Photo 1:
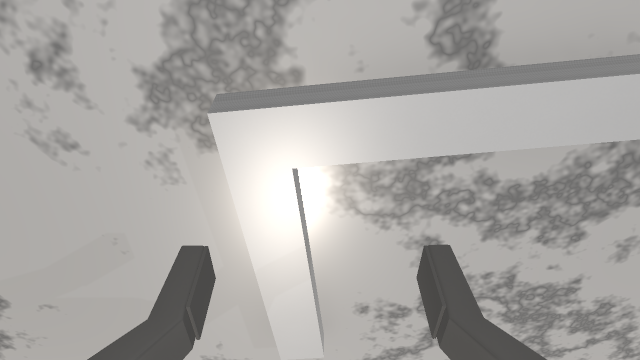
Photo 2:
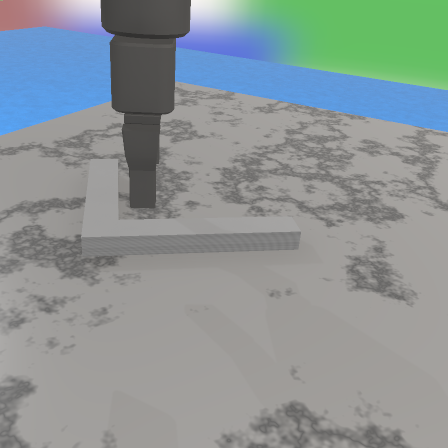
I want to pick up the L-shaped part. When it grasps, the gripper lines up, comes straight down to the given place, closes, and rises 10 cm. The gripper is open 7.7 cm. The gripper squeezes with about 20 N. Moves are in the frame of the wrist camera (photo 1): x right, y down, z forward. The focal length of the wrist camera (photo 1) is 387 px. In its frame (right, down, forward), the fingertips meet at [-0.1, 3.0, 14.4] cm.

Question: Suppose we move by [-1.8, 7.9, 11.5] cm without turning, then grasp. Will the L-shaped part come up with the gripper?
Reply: No

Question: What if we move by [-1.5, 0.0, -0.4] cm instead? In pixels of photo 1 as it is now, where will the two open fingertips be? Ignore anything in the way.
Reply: [166, 264] and [379, 264]

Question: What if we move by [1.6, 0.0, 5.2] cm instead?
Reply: [272, 240] and [425, 240]
